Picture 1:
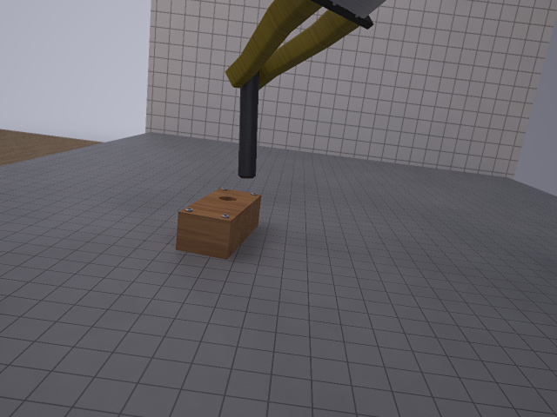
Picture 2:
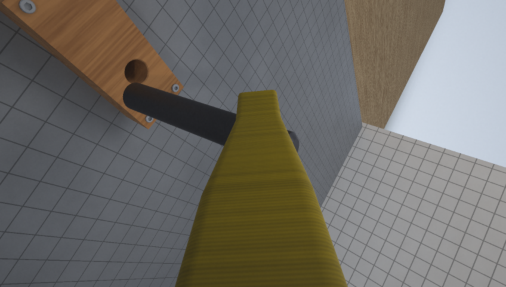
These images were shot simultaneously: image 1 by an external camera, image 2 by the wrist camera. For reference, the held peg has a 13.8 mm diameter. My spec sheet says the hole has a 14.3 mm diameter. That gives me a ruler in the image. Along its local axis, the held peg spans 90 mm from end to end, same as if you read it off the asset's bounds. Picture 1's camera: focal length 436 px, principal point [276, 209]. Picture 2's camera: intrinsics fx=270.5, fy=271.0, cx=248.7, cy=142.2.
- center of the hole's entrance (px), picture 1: [228, 198]
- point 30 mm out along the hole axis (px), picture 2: [168, 84]
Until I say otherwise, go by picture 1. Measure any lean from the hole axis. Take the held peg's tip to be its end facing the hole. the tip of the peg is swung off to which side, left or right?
right
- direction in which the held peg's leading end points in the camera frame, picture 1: [-0.04, 0.98, 0.19]
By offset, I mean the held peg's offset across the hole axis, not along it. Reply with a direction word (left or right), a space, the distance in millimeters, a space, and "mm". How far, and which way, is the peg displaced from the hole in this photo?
right 13.1 mm
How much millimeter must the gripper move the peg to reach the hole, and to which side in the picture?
13.1 mm to the left
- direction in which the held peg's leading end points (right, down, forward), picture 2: [-0.83, -0.30, 0.47]
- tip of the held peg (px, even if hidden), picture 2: [132, 95]
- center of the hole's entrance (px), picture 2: [137, 72]
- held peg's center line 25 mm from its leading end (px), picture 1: [247, 145]
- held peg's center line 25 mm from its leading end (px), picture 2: [166, 107]
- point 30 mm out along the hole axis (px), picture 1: [231, 161]
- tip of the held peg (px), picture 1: [246, 177]
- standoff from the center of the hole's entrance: 1.97 cm
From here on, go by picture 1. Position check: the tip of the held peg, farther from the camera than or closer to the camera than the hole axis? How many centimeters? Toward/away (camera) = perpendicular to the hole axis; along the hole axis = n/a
0.81 cm closer
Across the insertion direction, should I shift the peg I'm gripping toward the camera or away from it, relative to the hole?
I should shift it away from the camera.
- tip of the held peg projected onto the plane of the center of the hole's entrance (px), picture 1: [244, 202]
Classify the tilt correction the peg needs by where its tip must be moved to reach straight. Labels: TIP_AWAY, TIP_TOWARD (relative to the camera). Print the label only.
TIP_AWAY
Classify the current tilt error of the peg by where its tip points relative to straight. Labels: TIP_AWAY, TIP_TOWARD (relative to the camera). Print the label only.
TIP_TOWARD
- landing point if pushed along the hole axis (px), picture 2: [113, 86]
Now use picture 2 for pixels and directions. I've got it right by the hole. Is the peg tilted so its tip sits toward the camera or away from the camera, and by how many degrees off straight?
Tip toward the camera, 5°
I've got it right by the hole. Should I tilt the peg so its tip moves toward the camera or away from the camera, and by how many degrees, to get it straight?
Tip away from the camera, 5°
